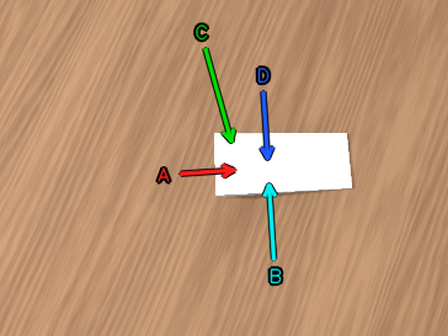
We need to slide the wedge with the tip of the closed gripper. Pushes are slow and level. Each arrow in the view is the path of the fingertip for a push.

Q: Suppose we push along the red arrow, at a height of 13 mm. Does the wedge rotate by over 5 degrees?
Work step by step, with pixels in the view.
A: The push goes from [181, 173] to [233, 170].
In the view, it goes mostly right.
The center of mass is at [267, 164].
The push's line passes through the center of mass.
Pushing right, through the center of mass, slides it with almost no turn.
Answer: No
